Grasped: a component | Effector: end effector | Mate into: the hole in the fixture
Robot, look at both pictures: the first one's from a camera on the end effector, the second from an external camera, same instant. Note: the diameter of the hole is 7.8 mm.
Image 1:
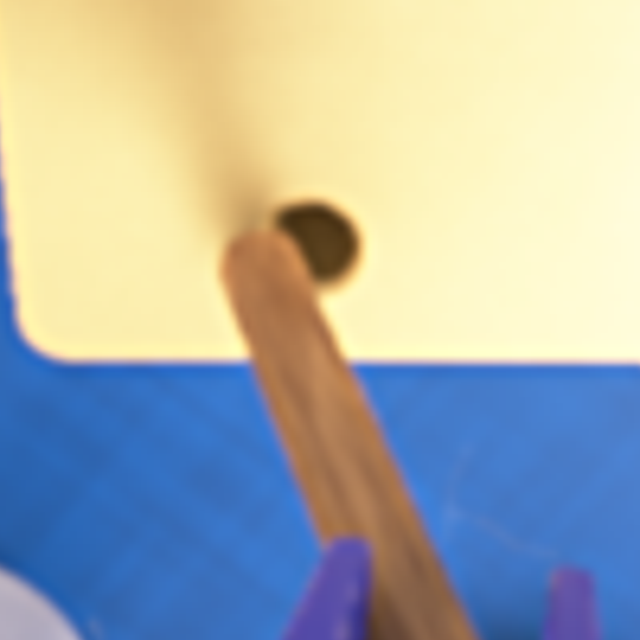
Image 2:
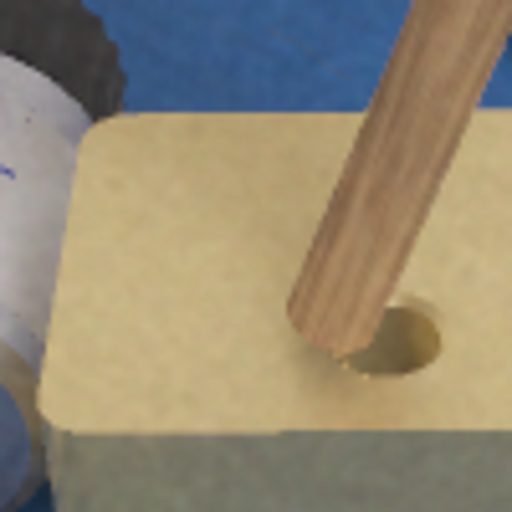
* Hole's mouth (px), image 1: (311, 247)
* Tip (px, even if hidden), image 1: (256, 262)
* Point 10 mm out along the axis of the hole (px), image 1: (292, 302)
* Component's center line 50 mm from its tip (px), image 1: (402, 606)
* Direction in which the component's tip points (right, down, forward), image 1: [-0.23, -0.29, 0.93]
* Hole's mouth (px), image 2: (388, 334)
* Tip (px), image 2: (327, 326)
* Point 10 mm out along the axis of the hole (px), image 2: (381, 235)
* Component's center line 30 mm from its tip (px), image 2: (450, 41)
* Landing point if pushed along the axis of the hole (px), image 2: (328, 340)
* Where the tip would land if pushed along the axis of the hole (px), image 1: (259, 254)

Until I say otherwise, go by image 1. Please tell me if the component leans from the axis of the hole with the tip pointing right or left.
Left

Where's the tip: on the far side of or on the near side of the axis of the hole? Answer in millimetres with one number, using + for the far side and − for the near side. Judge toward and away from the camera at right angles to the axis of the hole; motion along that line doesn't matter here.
+2.3
